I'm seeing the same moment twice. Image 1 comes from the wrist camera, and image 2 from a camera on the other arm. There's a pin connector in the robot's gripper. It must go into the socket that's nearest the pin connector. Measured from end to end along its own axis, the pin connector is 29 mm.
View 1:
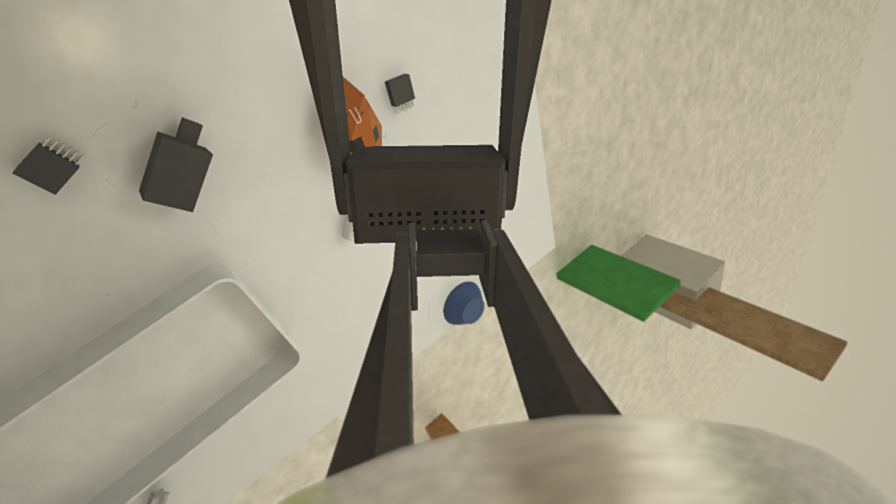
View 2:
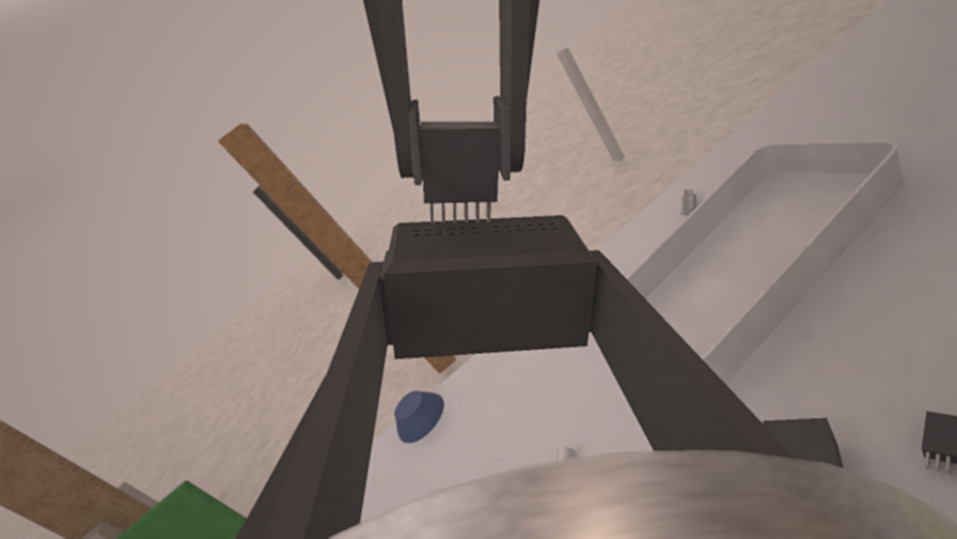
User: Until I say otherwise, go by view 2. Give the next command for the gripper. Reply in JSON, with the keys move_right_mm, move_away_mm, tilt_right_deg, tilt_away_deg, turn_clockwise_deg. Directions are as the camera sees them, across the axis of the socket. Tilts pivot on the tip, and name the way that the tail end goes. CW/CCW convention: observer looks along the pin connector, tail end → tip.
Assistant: {"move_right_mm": -4.5, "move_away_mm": -5.8, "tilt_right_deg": -2, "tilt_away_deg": 2, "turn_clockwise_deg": 0}
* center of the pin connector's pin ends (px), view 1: (447, 232)
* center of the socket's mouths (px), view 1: (459, 217)
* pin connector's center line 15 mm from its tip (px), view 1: (448, 248)
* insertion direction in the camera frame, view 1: [-0.08, -0.42, 0.90]
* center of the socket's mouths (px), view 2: (446, 231)
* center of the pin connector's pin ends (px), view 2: (460, 219)
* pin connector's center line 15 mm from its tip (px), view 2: (460, 173)
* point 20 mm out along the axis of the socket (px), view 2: (442, 165)
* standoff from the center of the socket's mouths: 1.1 mm
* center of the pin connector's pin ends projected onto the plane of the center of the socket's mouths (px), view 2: (460, 223)
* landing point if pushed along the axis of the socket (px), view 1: (446, 231)
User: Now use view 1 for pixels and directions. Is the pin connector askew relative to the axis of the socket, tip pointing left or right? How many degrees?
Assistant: 1° right
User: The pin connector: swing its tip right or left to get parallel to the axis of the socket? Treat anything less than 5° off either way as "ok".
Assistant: ok
